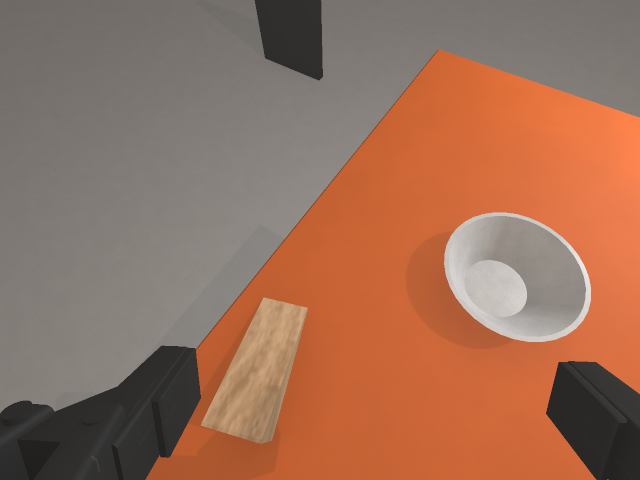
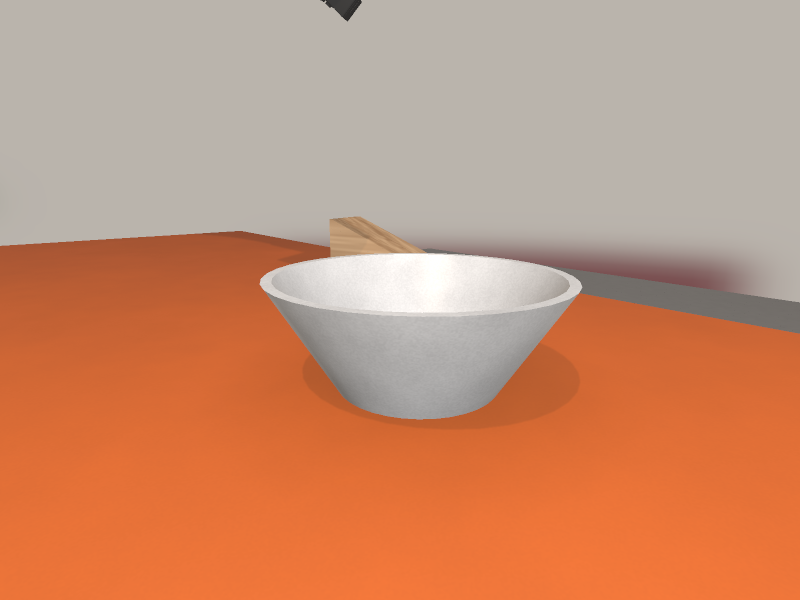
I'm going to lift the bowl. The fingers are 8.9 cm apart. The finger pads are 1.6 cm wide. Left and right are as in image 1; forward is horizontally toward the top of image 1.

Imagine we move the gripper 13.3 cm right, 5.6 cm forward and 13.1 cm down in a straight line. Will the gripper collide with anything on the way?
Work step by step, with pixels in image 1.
Path of the gripper's tip: (371, 380) to (545, 311)
Height above the table: 18.2 cm to 5.2 cm
Nothing is in the way.
Answer: No
